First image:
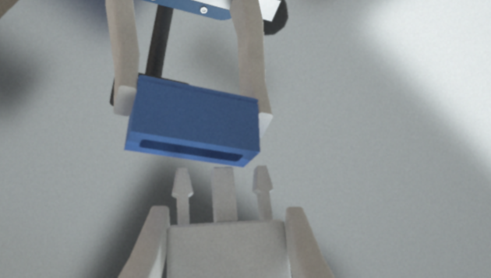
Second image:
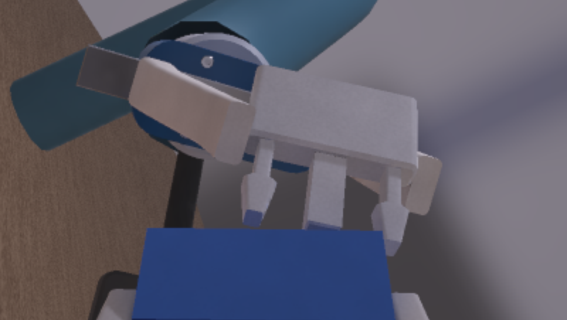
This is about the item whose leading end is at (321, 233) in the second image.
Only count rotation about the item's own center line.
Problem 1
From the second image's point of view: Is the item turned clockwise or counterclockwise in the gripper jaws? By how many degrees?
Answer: Counterclockwise, 10.7 deg
